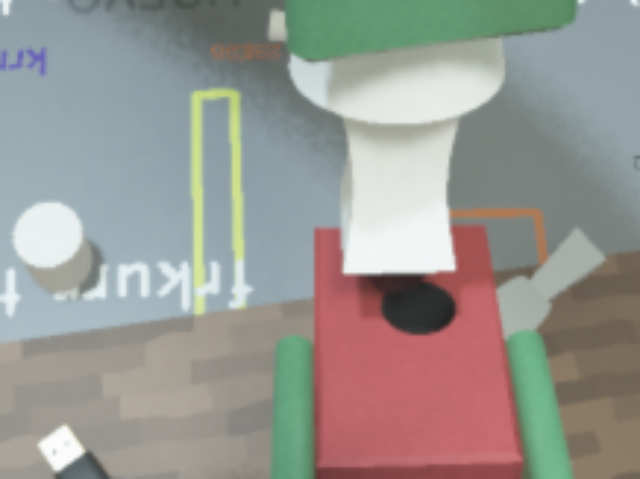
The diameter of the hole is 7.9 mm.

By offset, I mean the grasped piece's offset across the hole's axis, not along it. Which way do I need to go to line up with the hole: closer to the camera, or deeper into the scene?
Closer to the camera.

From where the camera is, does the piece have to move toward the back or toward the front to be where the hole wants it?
front

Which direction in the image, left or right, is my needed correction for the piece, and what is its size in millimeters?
Right, 2.7 mm

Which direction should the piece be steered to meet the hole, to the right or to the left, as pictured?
It should be steered to the right.

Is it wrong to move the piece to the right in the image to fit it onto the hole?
No

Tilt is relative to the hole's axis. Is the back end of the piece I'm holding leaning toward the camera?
No.

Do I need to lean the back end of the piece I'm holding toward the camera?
Yes.
